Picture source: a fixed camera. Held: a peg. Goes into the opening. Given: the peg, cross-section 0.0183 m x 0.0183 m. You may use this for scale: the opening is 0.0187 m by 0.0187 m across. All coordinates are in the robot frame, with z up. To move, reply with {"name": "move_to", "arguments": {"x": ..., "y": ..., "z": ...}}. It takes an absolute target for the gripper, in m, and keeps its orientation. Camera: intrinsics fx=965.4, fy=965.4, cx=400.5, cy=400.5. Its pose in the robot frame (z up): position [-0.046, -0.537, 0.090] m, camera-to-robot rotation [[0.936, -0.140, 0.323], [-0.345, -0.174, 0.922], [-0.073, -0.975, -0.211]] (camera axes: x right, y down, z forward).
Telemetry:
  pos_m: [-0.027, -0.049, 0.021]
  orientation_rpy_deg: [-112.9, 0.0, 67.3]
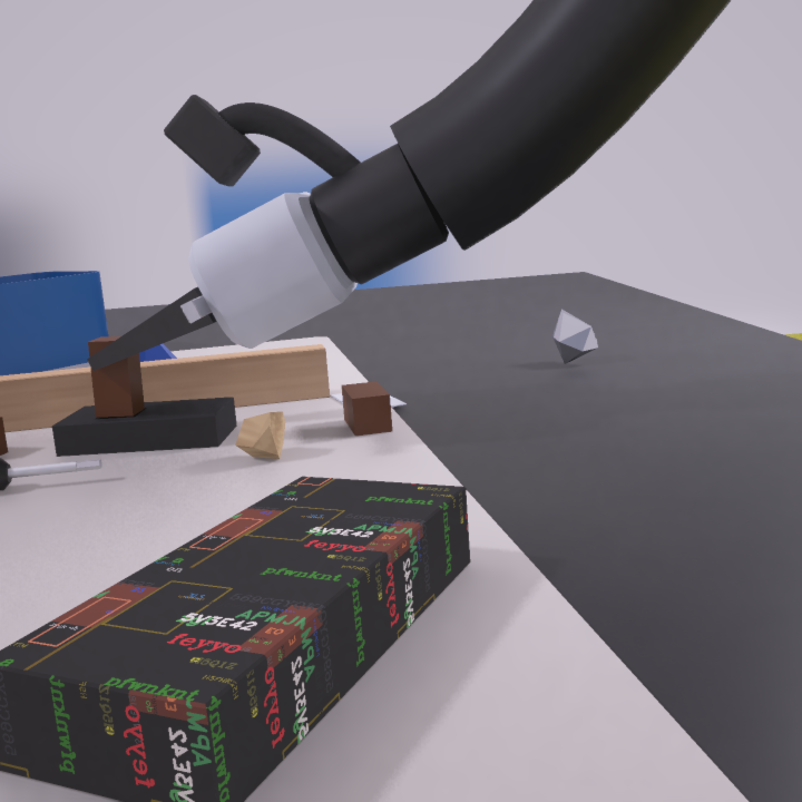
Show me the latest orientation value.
[-112.9, 0.0, 67.3]
